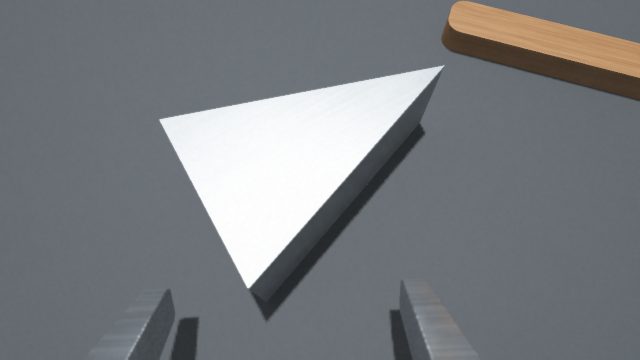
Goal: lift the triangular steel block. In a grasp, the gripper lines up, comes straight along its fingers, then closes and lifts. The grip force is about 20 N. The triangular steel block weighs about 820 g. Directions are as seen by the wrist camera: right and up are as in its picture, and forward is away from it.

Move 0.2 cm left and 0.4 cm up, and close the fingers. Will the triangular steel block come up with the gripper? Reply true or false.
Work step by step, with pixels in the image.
Open fingertips: (165, 286) and (392, 278)
Their height above the table: 3.0 cm
Way in: clear.
The fingers overlap it by 0.7 cm from their tips.
They meet a corner or a slope.
That's too steep for friction to hold.
Answer: false
